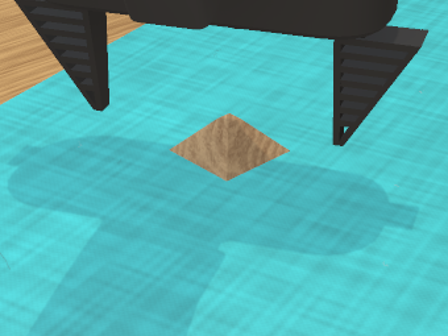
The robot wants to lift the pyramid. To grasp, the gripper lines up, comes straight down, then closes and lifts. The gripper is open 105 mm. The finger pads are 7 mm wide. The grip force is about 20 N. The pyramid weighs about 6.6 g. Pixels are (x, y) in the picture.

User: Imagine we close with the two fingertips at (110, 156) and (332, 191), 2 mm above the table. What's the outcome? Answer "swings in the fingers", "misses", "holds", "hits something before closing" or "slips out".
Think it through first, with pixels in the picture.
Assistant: Way in: clear.
The fingers overlap it by 2 mm from their tips.
They meet a corner or a slope.
That's too steep for friction to hold.
Answer: slips out
